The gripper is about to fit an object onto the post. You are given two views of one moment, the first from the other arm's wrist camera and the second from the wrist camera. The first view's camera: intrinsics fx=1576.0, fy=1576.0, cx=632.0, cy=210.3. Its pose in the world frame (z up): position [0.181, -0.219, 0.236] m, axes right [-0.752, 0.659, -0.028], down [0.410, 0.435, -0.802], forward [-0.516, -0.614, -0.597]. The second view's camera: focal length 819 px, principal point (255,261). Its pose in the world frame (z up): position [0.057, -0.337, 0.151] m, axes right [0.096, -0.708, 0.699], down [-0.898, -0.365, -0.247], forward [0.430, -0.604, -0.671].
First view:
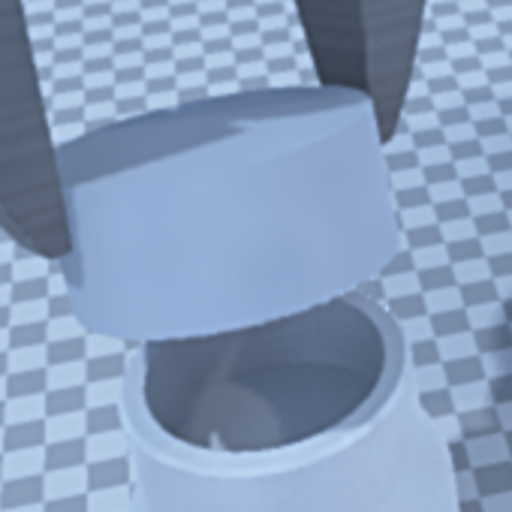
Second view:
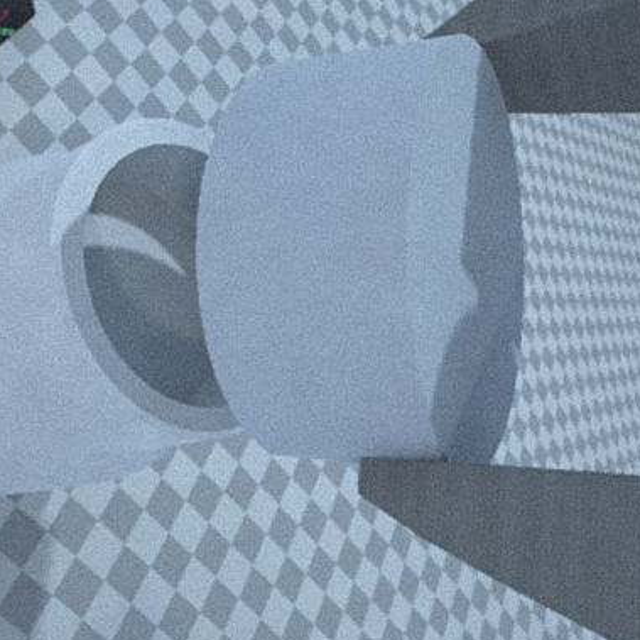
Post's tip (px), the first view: (265,366)
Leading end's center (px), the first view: (240,273)
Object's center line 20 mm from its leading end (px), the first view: (210,151)
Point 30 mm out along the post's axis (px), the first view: (231,217)
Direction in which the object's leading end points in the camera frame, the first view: [0.15, 0.94, 0.32]
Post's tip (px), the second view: (198,271)
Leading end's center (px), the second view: (301,259)
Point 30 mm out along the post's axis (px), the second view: (365,210)
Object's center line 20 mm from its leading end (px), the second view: (453,255)
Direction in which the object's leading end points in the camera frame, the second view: [-0.87, 0.02, 0.49]
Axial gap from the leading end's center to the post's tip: 16.4 mm
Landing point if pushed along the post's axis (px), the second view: (217,287)
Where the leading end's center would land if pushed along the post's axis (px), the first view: (258,352)

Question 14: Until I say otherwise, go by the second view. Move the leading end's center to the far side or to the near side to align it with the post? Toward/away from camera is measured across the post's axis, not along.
Near side

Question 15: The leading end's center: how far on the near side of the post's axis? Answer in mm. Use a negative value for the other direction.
-2.6

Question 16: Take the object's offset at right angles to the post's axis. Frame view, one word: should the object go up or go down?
up

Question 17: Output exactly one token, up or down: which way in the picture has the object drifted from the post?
down

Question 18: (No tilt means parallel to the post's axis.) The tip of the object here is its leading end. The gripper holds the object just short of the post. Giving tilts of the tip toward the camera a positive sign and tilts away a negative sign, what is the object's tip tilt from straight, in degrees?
+11.3°

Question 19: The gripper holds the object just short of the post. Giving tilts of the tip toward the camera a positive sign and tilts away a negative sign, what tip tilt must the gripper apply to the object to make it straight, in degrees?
-11.3°

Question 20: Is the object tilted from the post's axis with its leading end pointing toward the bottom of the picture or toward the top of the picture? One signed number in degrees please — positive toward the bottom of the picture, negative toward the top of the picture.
-15.7

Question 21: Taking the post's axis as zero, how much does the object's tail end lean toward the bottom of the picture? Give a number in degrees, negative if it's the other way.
15.7

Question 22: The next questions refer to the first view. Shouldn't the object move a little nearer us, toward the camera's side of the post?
Yes

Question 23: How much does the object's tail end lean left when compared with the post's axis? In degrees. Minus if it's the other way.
0.9

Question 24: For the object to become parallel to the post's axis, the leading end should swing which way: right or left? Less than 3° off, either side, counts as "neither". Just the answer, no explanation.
neither
